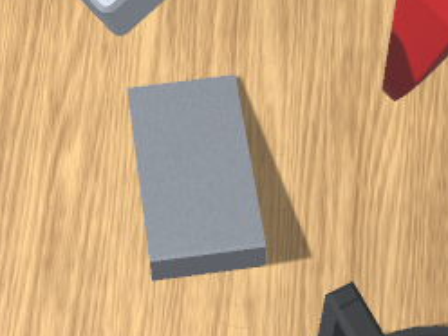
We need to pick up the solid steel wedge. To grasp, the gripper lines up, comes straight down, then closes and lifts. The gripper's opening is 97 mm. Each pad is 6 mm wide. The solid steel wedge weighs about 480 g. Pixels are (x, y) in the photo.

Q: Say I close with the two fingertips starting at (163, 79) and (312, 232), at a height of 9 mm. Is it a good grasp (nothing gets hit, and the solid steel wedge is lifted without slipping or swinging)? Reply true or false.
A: false
